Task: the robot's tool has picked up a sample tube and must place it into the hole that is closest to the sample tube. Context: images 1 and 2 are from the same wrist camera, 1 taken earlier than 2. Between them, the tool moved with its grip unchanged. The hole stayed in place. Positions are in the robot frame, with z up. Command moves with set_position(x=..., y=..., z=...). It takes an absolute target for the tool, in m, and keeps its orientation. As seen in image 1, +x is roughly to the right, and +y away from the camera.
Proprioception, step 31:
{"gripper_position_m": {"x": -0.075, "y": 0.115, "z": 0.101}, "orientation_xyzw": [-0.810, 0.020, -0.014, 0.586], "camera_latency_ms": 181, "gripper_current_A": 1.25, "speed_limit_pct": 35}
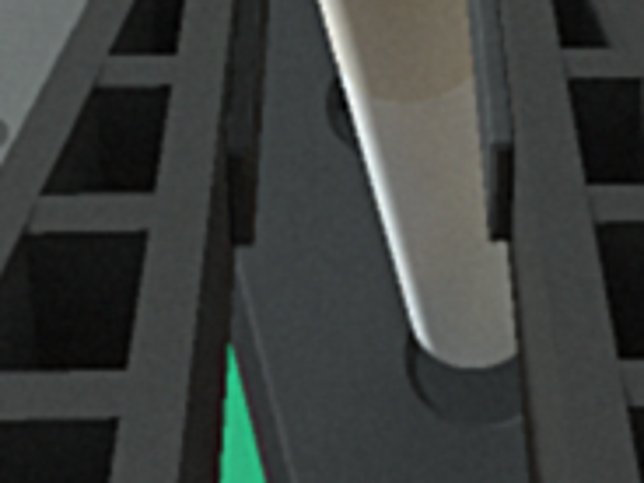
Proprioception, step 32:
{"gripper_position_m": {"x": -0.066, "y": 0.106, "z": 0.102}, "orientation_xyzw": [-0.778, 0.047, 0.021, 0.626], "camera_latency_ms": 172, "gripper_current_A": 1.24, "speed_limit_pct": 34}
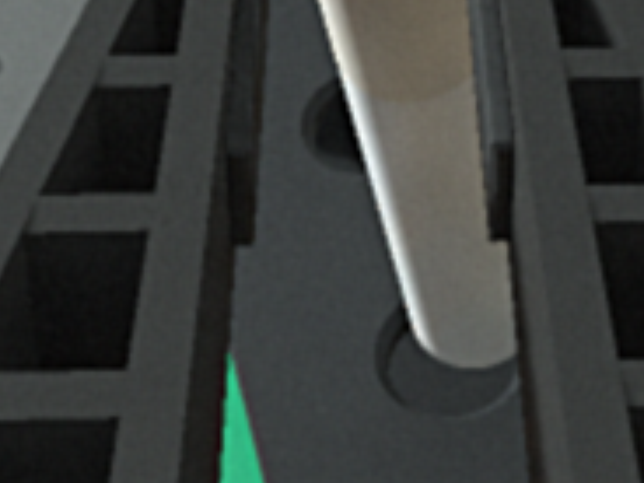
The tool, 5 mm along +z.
set_position(x=-0.066, y=0.106, z=0.107)
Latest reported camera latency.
172 ms
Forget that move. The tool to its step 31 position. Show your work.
Now at {"x": -0.066, "y": 0.106, "z": 0.102}
Move by {"x": -0.009, "y": 0.009, "z": -0.001}
x: -0.066 - 0.009 = -0.075
y: 0.106 + 0.009 = 0.115
z: 0.102 - 0.001 = 0.101
=> set_position(x=-0.075, y=0.115, z=0.101)
